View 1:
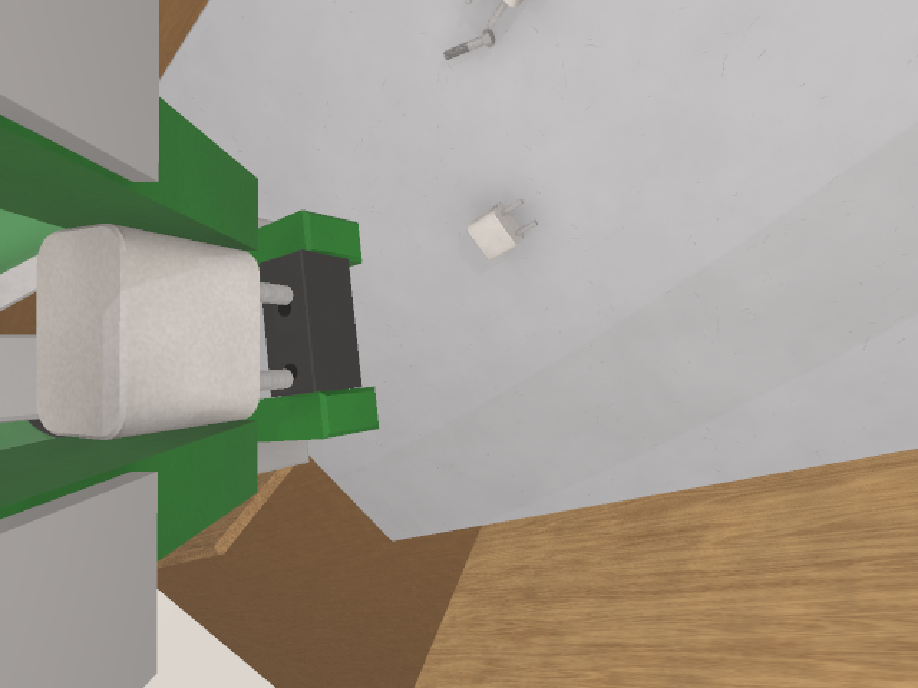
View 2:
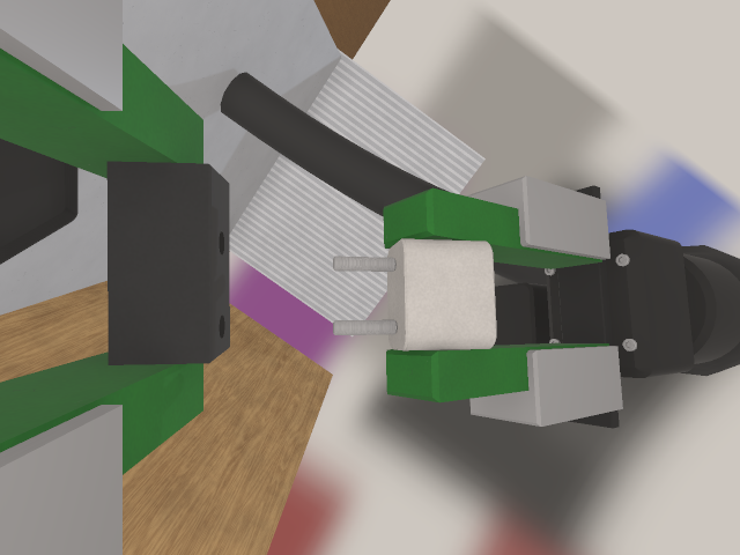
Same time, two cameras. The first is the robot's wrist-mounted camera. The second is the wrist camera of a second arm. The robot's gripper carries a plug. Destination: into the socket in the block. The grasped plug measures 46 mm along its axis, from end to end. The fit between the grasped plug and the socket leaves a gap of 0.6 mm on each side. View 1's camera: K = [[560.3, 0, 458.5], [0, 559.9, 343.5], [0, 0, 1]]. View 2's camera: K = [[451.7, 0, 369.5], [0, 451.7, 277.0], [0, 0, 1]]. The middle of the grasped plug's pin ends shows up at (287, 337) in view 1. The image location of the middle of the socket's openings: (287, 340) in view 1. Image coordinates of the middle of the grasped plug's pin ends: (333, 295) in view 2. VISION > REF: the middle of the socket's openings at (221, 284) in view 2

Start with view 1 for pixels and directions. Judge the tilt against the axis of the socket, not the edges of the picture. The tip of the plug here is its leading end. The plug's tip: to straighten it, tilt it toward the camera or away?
Toward, by 6°.
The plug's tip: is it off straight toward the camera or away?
Away, by 6°.
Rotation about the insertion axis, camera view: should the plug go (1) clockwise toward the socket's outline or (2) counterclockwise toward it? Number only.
2
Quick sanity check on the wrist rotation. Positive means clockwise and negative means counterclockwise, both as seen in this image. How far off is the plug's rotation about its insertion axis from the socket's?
8°
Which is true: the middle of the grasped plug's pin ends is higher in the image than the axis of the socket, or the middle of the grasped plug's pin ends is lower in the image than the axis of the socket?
Higher
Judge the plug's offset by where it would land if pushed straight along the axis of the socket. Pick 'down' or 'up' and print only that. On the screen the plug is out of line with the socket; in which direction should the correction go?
down
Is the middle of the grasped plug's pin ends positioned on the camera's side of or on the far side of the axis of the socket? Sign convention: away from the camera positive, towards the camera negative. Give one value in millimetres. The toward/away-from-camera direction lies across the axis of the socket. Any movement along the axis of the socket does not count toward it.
-28.1
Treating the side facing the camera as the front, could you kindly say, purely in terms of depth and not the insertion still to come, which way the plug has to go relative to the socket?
Toward the back
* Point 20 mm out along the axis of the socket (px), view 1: (228, 339)
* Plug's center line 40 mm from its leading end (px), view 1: (115, 333)
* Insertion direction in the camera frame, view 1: [0.51, 0.01, 0.86]
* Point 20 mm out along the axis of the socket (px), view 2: (310, 284)
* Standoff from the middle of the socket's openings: 25.8 mm
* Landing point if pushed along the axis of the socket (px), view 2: (243, 295)
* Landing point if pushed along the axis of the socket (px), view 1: (361, 338)
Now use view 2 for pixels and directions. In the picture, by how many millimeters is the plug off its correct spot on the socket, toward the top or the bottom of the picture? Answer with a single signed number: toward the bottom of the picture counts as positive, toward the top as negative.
+2.8 mm
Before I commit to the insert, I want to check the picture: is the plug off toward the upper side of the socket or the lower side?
It's off toward the lower side in the picture.
